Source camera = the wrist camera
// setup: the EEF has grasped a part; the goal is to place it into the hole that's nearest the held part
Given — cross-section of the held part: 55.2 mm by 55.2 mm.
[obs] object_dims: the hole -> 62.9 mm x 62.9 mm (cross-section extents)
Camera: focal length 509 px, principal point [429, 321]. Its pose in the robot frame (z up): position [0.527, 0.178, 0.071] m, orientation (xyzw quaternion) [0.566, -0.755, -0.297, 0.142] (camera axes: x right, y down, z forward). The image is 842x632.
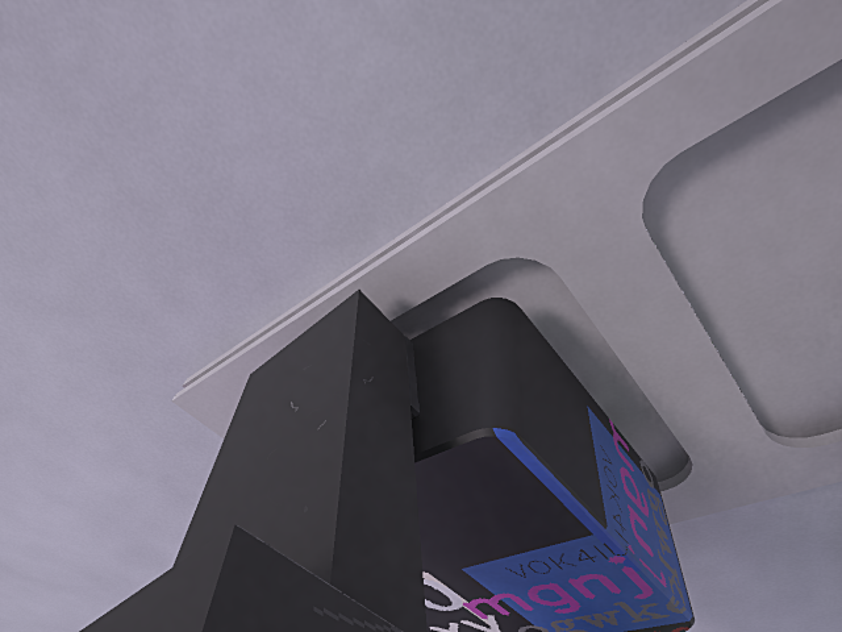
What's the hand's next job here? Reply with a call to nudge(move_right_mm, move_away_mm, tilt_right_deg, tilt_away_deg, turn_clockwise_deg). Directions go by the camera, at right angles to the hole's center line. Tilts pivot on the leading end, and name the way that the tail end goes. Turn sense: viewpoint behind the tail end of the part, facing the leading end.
nudge(2.6, -1.4, 0, 0, 0)
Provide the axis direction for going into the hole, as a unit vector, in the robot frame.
[0.00, 0.00, -1.00]
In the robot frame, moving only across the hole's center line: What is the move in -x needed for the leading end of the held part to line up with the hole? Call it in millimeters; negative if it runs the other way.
-0.5
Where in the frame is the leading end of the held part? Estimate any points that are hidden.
[463, 450]
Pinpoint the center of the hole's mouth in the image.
[477, 439]
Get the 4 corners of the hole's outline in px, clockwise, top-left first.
[253, 400], [532, 238], [705, 479], [445, 552]
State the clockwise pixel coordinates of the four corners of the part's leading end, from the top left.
[269, 417], [503, 290], [659, 484], [438, 547]
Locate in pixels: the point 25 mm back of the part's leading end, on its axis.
[452, 581]
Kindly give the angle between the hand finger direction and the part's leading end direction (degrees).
15°
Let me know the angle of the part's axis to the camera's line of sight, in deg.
52°
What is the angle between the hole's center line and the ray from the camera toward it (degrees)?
51°
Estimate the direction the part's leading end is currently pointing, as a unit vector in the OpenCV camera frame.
[0.12, -0.61, 0.78]
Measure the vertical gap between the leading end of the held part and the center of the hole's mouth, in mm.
1.9 mm
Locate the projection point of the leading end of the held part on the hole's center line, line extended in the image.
[476, 447]
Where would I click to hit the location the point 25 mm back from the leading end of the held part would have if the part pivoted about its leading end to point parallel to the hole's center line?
[451, 581]
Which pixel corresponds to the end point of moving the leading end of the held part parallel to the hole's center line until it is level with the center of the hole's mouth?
[463, 442]
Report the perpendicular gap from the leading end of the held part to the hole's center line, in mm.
2.9 mm
